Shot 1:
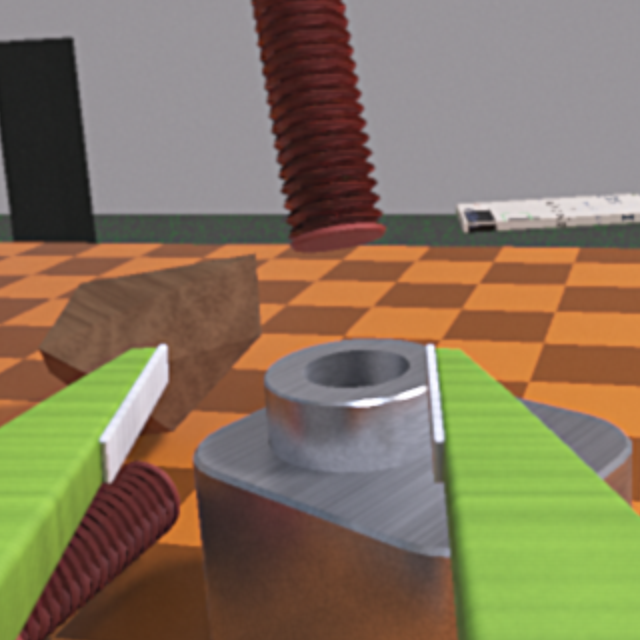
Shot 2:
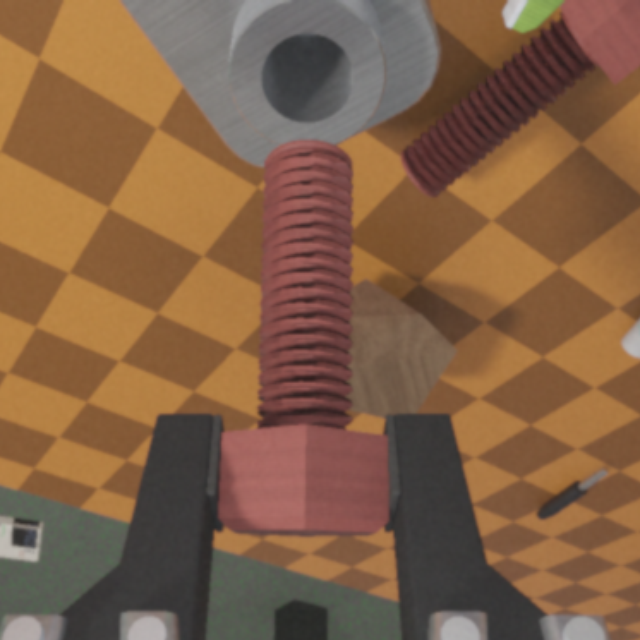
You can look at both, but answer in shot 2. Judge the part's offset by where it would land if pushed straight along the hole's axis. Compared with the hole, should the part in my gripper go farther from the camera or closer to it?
It should go closer to the camera.
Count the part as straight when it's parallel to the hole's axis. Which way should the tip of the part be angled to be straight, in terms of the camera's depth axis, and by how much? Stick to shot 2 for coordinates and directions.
Away from the camera, 24°
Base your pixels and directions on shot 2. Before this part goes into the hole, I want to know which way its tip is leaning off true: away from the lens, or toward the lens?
Toward the lens
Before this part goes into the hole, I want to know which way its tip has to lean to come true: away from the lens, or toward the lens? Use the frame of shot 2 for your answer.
Away from the lens
